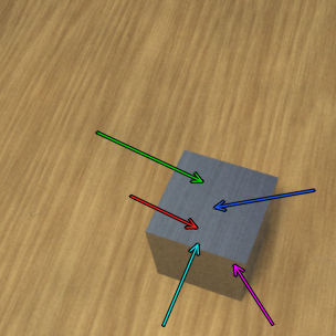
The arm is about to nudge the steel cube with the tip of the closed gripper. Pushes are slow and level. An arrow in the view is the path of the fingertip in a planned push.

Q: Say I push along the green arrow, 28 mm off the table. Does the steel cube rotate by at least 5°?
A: Yes.
